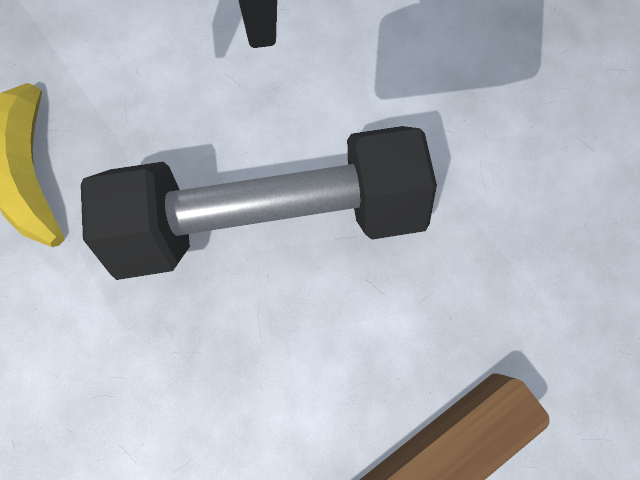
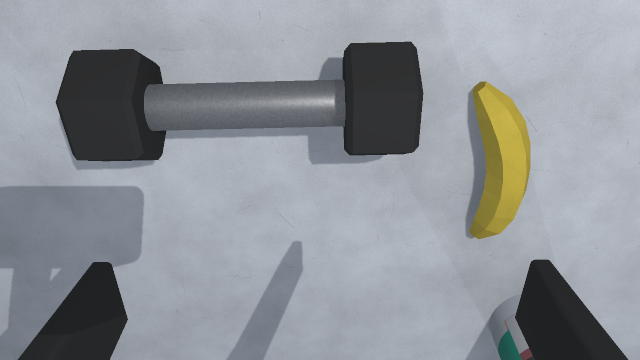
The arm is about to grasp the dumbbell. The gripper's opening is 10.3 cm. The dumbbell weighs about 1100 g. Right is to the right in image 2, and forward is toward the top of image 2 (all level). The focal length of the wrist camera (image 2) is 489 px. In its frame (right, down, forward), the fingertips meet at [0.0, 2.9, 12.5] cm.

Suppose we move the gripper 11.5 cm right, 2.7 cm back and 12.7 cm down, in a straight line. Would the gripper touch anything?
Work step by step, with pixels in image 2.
Path of the gripper's tip: [321, 292] to [546, 152]
Height above the table: 17.2 cm to 4.5 cm
Nothing is in the way.
Answer: No

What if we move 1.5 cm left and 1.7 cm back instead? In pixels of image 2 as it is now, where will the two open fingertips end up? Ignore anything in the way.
[77, 338] and [453, 336]

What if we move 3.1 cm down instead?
[154, 221] and [486, 220]

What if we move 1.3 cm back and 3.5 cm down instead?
[165, 246] and [476, 245]

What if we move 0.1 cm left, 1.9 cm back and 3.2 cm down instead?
[162, 267] and [472, 265]

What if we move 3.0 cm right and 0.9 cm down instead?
[243, 268] and [621, 266]

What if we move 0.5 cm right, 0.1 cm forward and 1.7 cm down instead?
[156, 247] and [517, 245]
